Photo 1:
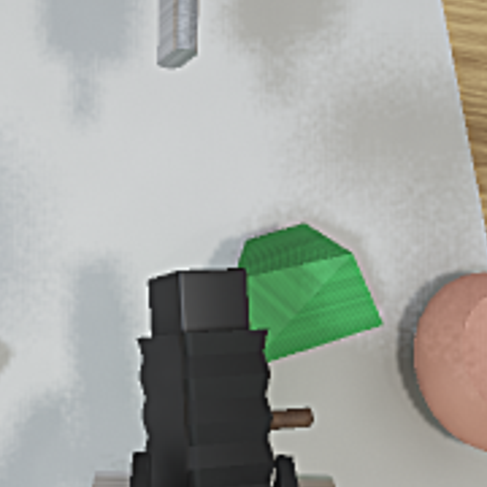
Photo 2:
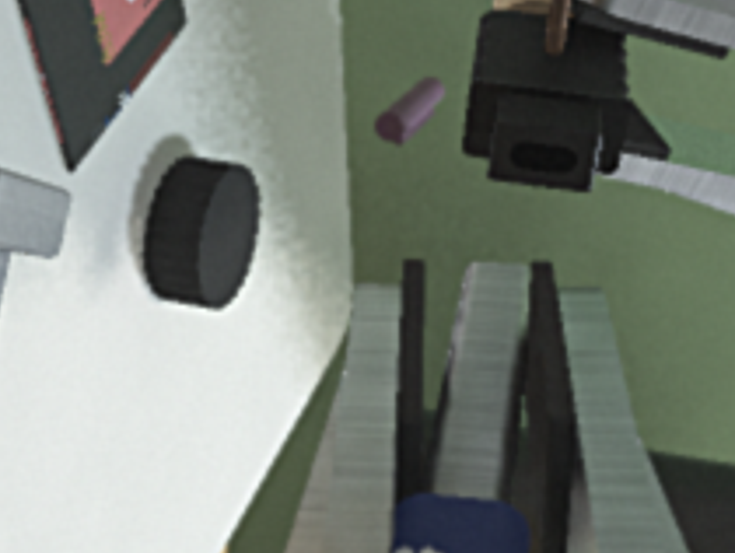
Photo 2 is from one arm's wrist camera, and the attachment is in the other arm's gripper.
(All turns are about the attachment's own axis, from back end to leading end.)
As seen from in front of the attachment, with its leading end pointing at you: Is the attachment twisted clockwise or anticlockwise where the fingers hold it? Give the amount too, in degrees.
Anticlockwise, 17.1°
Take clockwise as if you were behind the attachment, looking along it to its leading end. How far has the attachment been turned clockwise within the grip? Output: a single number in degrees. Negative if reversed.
17.1
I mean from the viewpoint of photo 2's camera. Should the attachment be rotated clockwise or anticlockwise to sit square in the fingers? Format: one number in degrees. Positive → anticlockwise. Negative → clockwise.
-17.1
